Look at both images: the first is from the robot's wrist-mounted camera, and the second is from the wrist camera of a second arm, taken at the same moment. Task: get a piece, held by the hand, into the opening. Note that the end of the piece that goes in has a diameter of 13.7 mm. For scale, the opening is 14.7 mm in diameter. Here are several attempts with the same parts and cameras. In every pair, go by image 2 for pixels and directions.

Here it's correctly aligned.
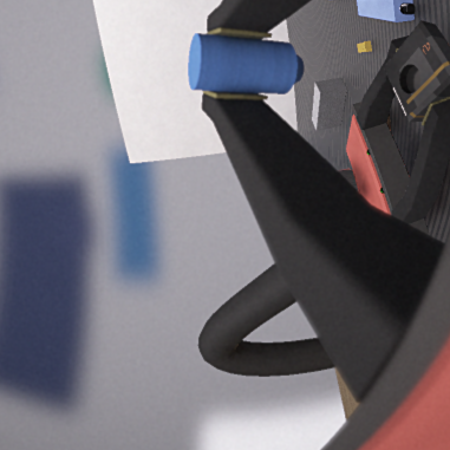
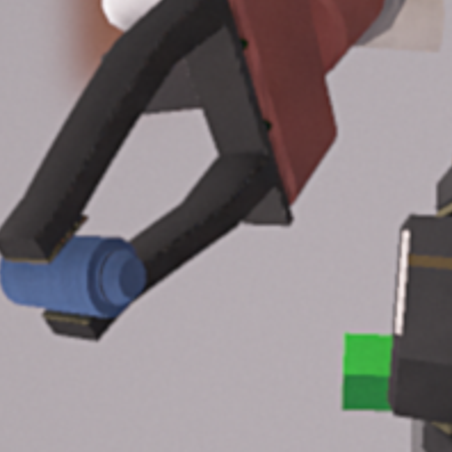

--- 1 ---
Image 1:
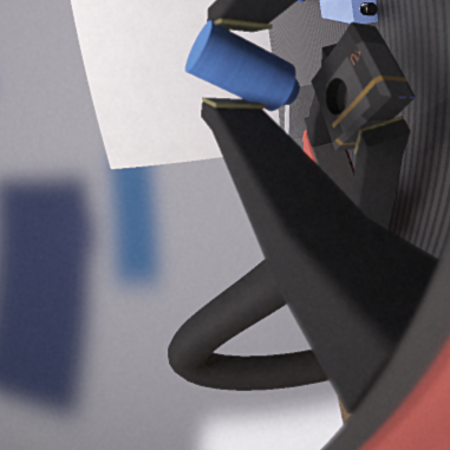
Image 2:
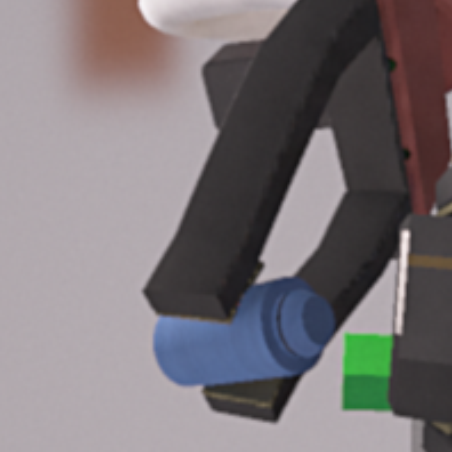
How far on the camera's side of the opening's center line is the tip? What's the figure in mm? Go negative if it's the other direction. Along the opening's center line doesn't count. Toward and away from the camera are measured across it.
+4.6
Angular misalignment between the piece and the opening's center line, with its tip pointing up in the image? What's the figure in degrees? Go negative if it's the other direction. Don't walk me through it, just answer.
+13.5
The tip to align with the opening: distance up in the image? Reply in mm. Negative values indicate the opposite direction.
+5.1

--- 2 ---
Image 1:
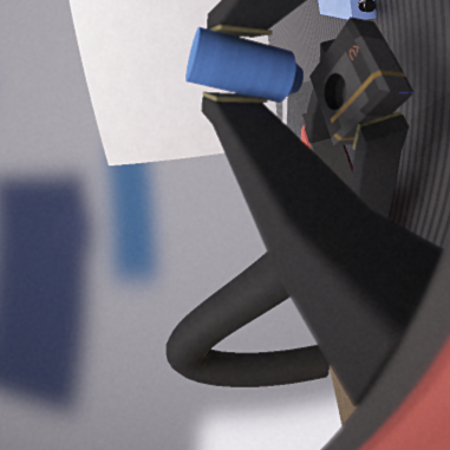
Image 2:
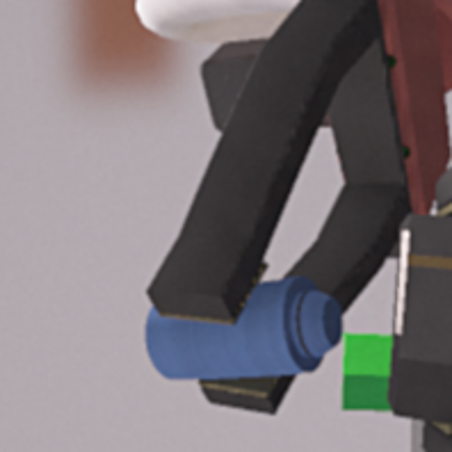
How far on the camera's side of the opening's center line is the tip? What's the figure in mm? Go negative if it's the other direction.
+0.2
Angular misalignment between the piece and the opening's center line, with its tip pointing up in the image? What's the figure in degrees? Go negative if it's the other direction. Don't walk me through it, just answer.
+10.8
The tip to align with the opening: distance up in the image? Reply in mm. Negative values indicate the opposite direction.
+5.3
